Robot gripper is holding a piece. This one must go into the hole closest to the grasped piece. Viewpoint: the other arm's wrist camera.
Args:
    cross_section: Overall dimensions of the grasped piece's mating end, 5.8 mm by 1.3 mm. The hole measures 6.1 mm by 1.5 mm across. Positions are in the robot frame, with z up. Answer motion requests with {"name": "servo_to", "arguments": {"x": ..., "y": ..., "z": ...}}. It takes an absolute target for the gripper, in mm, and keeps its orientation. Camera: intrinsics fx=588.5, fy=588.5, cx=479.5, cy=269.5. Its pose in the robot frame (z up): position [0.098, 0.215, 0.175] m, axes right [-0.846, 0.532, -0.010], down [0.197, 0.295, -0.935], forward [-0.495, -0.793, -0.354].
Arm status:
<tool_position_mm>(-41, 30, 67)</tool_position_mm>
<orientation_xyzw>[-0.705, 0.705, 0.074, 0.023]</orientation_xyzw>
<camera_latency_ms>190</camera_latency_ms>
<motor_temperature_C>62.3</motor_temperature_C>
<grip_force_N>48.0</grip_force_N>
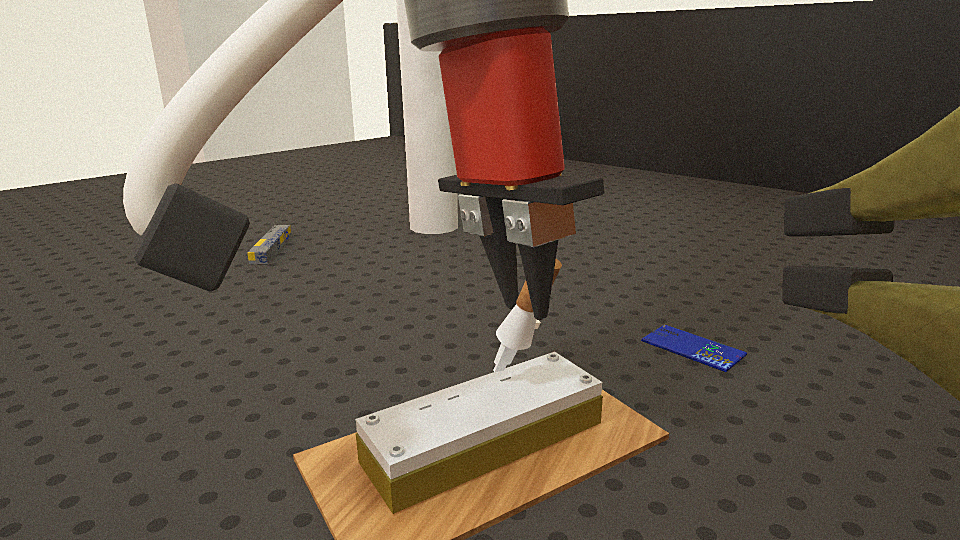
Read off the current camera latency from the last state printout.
190 ms
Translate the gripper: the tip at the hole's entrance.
{"name": "servo_to", "arguments": {"x": -45, "y": 30, "z": 61}}
